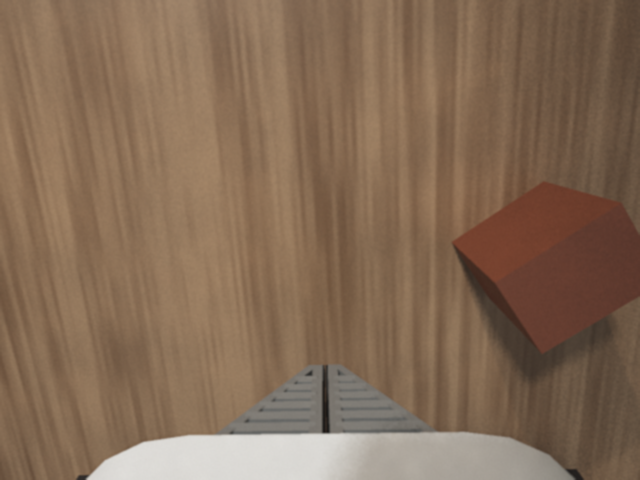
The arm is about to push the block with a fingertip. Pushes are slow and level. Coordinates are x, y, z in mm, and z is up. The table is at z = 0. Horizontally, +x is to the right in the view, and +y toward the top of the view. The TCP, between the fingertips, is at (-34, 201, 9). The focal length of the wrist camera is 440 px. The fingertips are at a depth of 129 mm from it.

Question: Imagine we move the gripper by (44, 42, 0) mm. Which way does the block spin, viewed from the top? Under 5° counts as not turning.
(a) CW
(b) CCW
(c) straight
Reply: a
